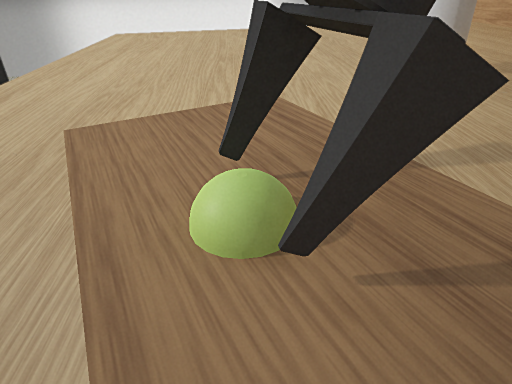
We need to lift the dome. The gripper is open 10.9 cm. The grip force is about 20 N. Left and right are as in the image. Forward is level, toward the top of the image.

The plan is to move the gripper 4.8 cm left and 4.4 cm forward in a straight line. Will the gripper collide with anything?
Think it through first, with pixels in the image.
Path of the gripper's tip: [253, 194] to [183, 163]
Height above the table: 1.8 cm to 1.8 cm
After 3.0 cm, a finger hits the dome at [258, 228].
Answer: Yes
